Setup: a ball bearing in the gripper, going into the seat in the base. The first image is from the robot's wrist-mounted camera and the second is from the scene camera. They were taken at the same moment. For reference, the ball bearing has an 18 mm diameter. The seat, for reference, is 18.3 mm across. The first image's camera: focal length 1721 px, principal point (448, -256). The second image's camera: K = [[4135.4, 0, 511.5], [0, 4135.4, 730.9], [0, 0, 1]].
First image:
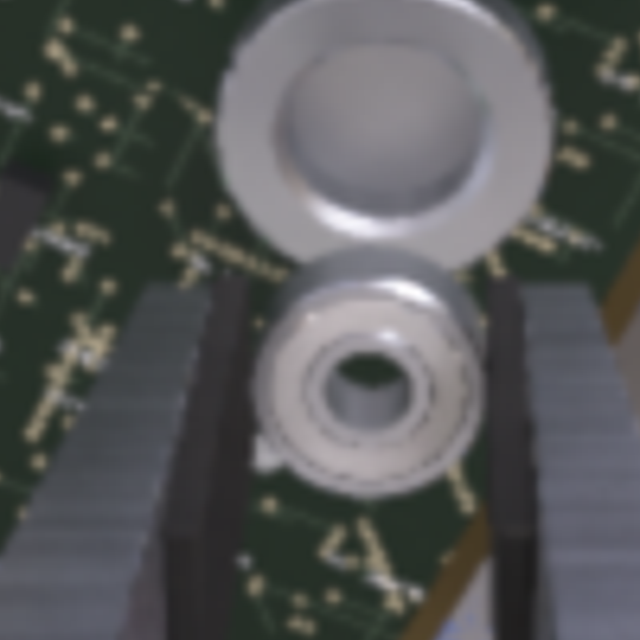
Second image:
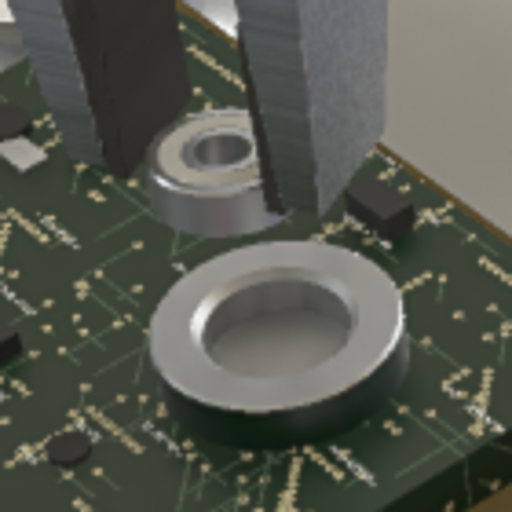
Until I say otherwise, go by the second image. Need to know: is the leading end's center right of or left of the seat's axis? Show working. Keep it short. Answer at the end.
Leading end at (227, 193), seat at (275, 321)
Gap along the axis ≈ 23.8 mm
Pushed straight in, it lands at (255, 347)
Its miss has a component of 23.6 px left
Scale that way ≈ 8.31 px/mm
Offset = 23.6 / 8.31 = 2.8 mm
Answer: left
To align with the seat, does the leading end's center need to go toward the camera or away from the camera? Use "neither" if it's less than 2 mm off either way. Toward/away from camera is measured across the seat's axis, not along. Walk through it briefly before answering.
The second image: leading end at (227, 193), seat at (275, 321)
The first image: leading end at (372, 349), seat at (384, 139)
Let g be the gap along the axis, d the offset away from the second image's camera, and s the offset to the right in the second image
s ≈ -2.8 mm
In the second image it looks 15.5 mm out along the axis: 0.77 g + 0.64 d = 15.5
In the first image it looks 16.2 mm out along the axis: 0.5 g - 0.68 d - 0.54 s = 16.2
Solving: g = 23.6 mm, d = -4.2 mm
Answer: away
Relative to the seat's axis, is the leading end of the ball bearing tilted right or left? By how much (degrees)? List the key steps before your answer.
Leading end at (227, 193)
10 mm back along its center line: (219, 119)
If it were straight, that would be at (215, 124)
The difference has a component of 4.8 px right
At about 8.76 px/mm, that's 4.8 / 8.76 = 0.5 mm
Its tail end leans asin(0.5 / 10) = 3° that way, so its leading end points left
Answer: left, 3°
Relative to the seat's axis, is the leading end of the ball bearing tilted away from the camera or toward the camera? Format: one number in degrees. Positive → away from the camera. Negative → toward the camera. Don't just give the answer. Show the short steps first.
If it were straight, the ball bearing would be seen about 52° from end-on
It's seen about 57° from end-on
Its tail end leans 57 - 52 = 5° away from the camera, so its leading end points toward the camera
Answer: -5
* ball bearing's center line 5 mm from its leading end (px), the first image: (369, 385)
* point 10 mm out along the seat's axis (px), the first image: (379, 198)
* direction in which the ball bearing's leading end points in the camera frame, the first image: [0.00, -0.19, 0.98]
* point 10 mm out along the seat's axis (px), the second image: (263, 257)
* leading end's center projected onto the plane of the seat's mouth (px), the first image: (384, 188)
